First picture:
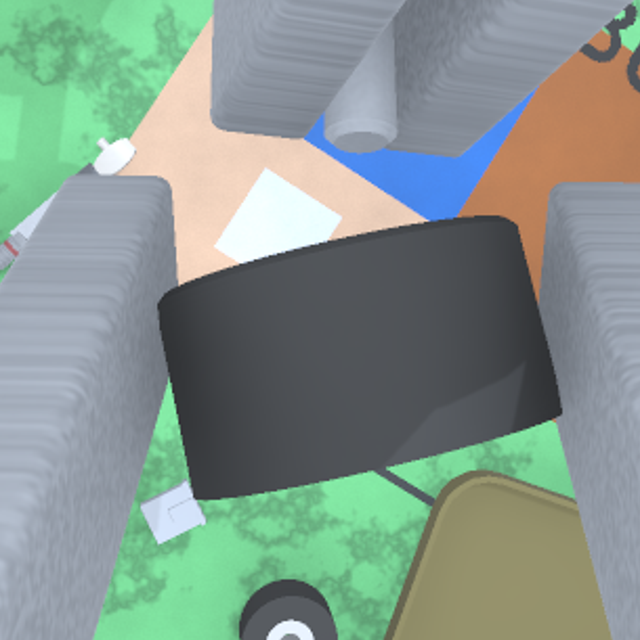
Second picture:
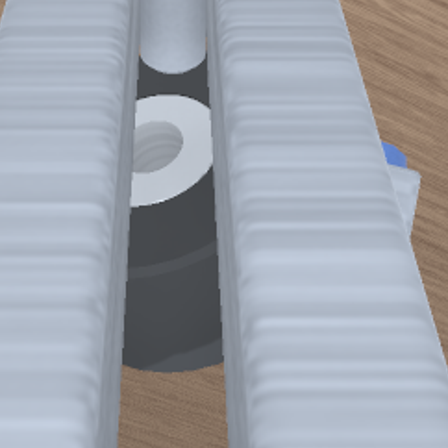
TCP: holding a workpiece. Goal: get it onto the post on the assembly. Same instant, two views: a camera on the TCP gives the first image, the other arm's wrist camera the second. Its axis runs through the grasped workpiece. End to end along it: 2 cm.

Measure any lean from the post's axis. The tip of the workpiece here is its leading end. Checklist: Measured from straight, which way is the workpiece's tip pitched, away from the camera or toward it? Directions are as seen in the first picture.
The tip is pitched 11° toward the camera.
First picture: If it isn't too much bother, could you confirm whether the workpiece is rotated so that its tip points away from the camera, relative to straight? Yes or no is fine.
No
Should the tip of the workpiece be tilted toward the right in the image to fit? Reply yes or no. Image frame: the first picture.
yes
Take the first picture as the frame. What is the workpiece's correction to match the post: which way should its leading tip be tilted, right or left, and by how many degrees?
Right, 12 degrees
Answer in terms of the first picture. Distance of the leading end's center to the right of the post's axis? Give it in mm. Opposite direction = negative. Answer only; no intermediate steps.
-2.8
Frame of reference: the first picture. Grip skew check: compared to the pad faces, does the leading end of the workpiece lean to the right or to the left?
Left
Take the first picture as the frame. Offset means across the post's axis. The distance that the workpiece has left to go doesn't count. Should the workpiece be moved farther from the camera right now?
Yes
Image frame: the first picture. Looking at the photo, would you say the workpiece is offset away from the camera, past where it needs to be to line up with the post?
No
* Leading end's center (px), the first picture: [336, 261]
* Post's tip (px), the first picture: [361, 142]
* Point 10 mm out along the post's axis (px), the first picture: [363, 230]
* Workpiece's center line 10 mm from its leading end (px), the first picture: [358, 357]
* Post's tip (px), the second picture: [172, 59]
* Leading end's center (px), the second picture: [150, 146]
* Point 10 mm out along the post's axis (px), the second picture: [172, 126]
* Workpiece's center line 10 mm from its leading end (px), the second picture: [170, 197]
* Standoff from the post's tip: 13.5 mm
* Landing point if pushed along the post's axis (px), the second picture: [149, 58]
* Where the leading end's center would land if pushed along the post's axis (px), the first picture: [334, 140]
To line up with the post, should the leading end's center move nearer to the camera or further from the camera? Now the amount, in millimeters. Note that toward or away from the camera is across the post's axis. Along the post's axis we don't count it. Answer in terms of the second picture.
Nearer, 0.3 mm
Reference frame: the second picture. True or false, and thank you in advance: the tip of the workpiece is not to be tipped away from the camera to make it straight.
False
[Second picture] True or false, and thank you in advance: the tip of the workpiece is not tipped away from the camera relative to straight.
True
